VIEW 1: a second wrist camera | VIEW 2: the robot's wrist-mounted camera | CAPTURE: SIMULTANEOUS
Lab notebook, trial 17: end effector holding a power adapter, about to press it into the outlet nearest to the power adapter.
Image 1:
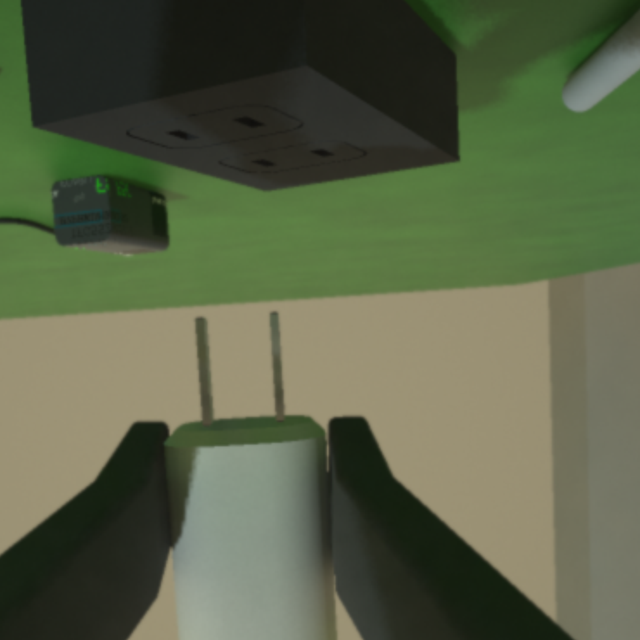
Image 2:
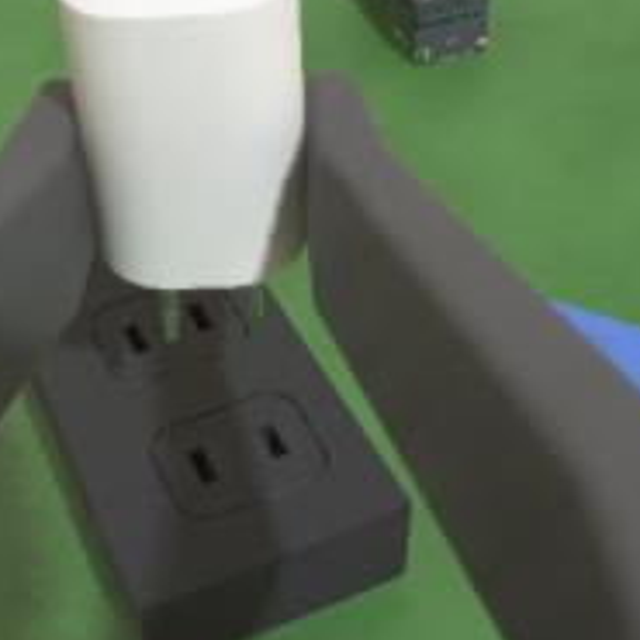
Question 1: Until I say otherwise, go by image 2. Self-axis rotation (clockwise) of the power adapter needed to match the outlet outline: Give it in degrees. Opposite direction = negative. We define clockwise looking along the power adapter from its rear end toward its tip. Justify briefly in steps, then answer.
Across its tip, its midline runs from (168, 327) to (263, 323)
Matched to the outlet, that would run from (171, 340) to (259, 310)
So it's rolled about 24° clockwise
Answer: -24

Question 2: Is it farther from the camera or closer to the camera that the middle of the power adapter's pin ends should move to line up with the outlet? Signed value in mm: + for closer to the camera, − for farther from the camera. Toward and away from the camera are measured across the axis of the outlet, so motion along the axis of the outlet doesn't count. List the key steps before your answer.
Image 2: tip at (215, 325), outlet at (238, 453)
Image 1: tip at (237, 314), outlet at (215, 128)
Let g be the gap along the axis, d the offset away from image 2's camera, and s the offset to the right in image 2
s ≈ -1.6 mm
In image 2 it looks 19.5 mm out along the axis: 0.61 g + 0.79 d + 0.01 s = 19.5
In image 1 it looks 30.4 mm out along the axis: 0.97 g + 0.22 d + 0.03 s = 30.4
Solving: g = 31.3 mm, d = 0.6 mm
Answer: 0.6
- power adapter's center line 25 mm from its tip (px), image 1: (246, 457)
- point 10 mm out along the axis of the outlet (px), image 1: (219, 189)
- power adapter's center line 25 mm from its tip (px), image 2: (202, 198)
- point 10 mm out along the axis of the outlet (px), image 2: (234, 416)
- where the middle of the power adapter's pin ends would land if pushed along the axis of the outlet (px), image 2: (228, 451)
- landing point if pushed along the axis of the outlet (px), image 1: (225, 128)
